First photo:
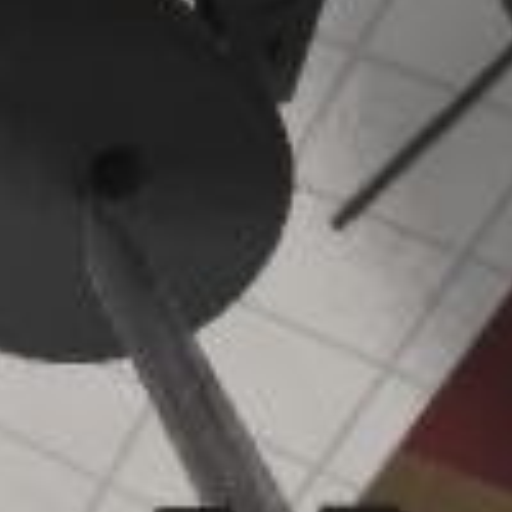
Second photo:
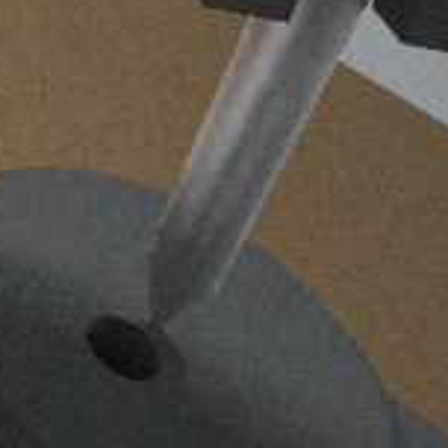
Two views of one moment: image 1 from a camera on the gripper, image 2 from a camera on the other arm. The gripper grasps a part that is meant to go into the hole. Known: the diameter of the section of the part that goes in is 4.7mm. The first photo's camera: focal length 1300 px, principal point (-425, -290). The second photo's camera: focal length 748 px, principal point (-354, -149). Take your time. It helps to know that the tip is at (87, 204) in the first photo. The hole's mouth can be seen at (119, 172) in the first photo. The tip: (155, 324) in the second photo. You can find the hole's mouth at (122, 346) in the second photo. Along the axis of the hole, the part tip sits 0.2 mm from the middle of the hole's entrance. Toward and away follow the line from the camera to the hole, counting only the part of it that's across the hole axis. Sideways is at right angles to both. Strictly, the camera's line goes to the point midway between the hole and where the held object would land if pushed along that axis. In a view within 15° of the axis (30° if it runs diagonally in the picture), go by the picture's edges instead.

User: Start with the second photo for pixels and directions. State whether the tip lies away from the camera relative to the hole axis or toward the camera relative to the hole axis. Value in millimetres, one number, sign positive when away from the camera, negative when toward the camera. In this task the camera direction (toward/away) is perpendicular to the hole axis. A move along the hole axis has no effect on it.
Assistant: 3.5
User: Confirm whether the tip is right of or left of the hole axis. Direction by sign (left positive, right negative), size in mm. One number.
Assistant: -1.4
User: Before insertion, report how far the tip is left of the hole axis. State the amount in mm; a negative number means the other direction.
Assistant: -1.4
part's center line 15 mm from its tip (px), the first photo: (155, 335)
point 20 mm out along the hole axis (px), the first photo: (235, 352)
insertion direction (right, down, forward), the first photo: [0.02, -0.26, 0.97]
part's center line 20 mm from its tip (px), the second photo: (240, 147)
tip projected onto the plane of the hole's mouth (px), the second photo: (154, 325)
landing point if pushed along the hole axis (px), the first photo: (87, 203)
